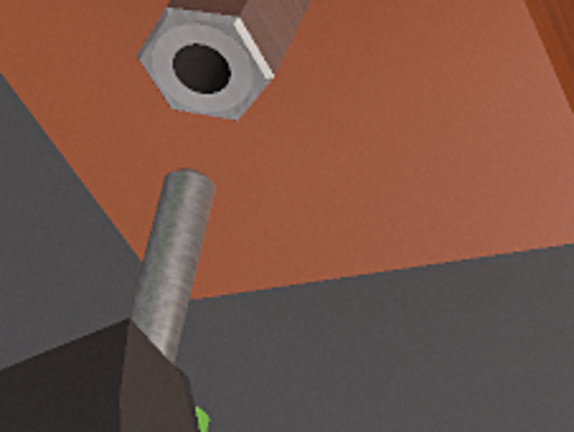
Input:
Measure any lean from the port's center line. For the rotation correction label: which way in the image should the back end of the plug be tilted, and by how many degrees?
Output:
Left, 13°
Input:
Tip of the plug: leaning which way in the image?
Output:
Left
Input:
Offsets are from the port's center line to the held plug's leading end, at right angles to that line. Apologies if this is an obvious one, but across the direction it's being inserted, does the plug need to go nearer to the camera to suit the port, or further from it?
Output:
nearer
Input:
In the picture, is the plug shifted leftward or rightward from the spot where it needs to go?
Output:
It's shifted rightward.
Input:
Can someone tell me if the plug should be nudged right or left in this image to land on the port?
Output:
It should be nudged left.
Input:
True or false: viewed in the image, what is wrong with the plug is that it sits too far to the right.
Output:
True
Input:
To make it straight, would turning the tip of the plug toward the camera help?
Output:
No
